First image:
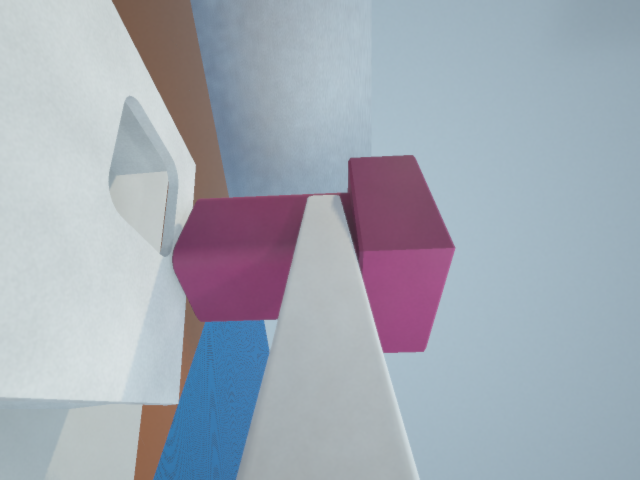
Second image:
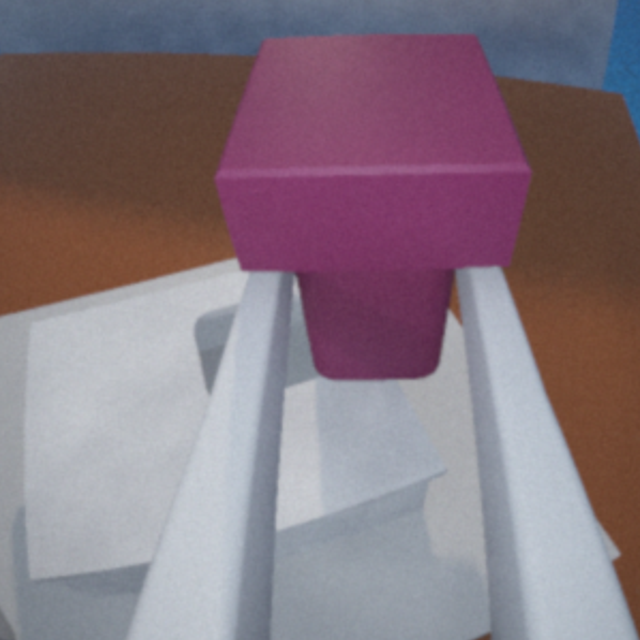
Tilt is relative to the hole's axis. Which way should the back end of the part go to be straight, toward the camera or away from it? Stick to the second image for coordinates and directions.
Away from the camera, by 5°.
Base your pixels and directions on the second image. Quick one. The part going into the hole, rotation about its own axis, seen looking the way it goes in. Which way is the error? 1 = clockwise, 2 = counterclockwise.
1
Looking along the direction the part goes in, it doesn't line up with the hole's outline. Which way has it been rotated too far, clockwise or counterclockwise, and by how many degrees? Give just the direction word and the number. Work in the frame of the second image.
clockwise 22
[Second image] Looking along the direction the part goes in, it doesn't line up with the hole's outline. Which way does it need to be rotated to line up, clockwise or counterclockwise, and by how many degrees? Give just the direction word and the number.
counterclockwise 22
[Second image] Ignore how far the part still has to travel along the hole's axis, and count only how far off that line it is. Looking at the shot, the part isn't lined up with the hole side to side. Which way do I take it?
Left
